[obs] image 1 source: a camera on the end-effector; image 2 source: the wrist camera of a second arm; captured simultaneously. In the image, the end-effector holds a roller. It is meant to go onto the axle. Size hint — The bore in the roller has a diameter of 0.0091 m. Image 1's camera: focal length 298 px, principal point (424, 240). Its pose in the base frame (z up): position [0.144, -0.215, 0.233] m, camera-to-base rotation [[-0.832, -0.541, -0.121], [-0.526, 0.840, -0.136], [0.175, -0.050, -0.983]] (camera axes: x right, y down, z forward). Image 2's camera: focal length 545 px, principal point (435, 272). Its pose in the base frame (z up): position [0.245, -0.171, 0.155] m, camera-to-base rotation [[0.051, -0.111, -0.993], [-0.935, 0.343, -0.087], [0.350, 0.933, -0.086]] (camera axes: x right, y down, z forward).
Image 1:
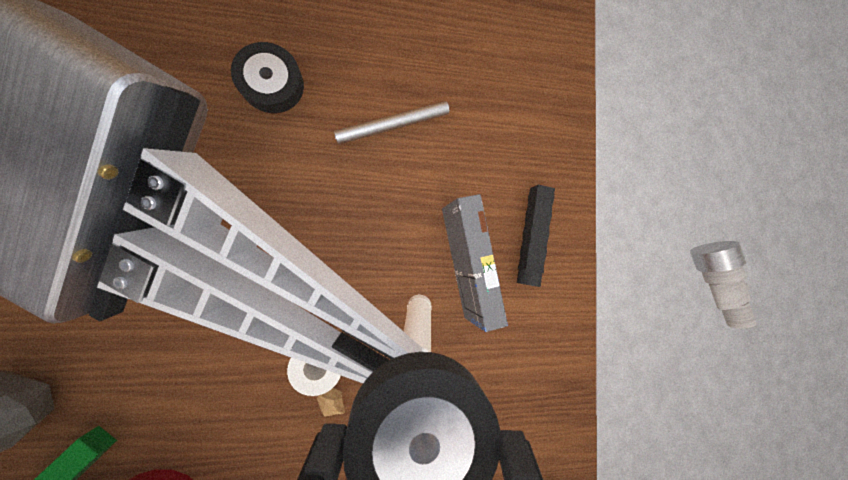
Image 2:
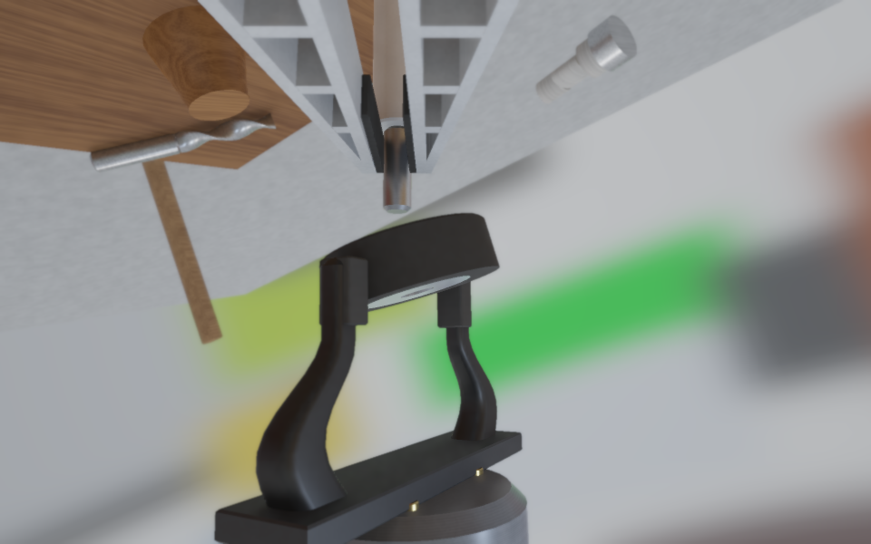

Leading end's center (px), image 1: (419, 419)
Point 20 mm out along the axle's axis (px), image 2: (396, 287)
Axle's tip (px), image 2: (397, 211)
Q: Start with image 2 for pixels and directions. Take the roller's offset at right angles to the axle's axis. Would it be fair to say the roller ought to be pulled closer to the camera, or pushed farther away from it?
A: pulled
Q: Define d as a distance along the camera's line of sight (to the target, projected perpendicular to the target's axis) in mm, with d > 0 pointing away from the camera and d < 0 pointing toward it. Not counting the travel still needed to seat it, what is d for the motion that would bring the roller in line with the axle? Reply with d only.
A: -2.5
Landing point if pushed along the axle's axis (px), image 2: (402, 213)
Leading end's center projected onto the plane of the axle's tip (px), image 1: (420, 401)
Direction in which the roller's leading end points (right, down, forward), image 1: [-0.12, 0.00, 0.99]
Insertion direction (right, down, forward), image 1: [0.02, -0.25, 0.97]
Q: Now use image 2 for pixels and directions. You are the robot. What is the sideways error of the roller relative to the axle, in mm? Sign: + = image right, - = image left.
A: +1.4 mm
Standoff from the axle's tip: 0.77 cm
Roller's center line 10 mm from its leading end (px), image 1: (422, 439)
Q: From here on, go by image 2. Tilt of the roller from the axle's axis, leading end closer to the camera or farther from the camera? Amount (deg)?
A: Farther, 1°
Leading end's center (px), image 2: (402, 241)
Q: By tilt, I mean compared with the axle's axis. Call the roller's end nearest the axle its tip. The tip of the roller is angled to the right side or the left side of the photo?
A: It is angled to the left side.
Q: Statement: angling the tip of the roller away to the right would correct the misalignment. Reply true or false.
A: true
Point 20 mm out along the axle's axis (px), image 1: (408, 453)
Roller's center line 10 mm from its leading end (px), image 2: (412, 277)
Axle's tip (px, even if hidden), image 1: (412, 400)
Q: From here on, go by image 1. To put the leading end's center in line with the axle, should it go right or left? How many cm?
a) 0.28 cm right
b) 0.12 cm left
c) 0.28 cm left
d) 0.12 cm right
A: c
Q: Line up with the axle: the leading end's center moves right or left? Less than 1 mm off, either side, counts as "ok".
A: Left
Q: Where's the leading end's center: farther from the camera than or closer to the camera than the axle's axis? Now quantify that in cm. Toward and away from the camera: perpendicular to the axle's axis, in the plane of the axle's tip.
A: Farther, 0.01 cm
